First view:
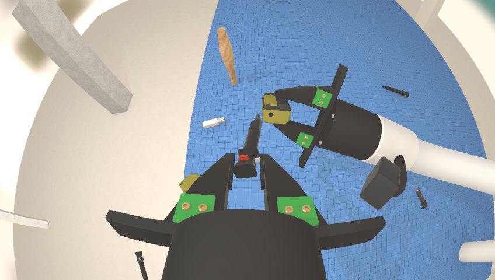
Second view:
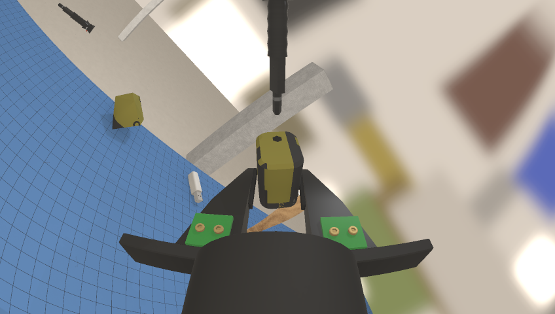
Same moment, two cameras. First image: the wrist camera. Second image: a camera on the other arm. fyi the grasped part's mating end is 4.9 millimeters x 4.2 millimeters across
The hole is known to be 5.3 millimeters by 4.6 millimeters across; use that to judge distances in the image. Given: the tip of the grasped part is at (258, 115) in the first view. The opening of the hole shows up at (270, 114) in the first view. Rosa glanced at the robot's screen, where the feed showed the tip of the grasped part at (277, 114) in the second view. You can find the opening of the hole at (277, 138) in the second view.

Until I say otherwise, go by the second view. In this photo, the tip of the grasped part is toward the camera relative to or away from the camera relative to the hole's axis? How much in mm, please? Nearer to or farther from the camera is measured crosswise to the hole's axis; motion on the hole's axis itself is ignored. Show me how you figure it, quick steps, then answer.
The second view: leading end at (277, 114), hole at (277, 138)
The first view: leading end at (258, 115), hole at (270, 114)
Let g be the gap along the axis, d the offset away from the second view's camera, and s the offset to the right in the second view
s ≈ -0.6 mm
In the second view it looks 13.5 mm out along the axis: 0.79 g + 0.61 d = 13.5
In the first view it looks -12.1 mm across the axis (right is positive): -0.91 d + 0.41 s = -12.1
Solving: g = 7.0 mm, d = 13.0 mm
Final answer: Away, 13.0 mm
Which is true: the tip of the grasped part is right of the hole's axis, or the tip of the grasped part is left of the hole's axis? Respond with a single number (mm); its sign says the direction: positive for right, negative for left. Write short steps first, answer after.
Leading end at (277, 114), hole at (277, 138)
Gap along the axis ≈ 7.1 mm
Pushed straight in, it lands at (276, 124)
Its miss has a component of 1.2 px left
Scale that way ≈ 1.84 px/mm
Offset = 1.2 / 1.84 = 0.7 mm
Final answer: -0.7
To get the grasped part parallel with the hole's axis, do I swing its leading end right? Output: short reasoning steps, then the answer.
Leading end at (277, 114)
50 mm back along its center line: (277, 20)
If it were straight, that would be at (280, 21)
The difference has a component of 3.4 px left
At about 2.19 px/mm, that's 3.4 / 2.19 = 1.6 mm
Its tail end leans asin(1.6 / 50) = 2° that way, so its leading end points right
Final answer: No
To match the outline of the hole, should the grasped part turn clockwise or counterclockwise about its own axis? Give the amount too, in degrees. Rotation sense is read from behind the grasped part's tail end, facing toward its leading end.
Unclear from this view: somewhere between 26° clockwise and 15° counterclockwise. I'd look again from closer, or from another side.
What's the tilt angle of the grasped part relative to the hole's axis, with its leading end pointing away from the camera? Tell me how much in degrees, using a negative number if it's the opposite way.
-7
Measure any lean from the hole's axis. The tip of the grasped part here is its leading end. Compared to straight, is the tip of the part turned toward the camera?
Yes
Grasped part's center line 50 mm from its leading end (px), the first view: (251, 145)
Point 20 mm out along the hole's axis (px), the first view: (272, 124)
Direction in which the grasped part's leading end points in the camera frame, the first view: [0.15, -0.55, 0.82]
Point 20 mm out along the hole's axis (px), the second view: (278, 104)
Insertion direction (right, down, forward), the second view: [-0.03, 0.73, 0.68]
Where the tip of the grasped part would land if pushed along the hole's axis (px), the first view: (258, 112)
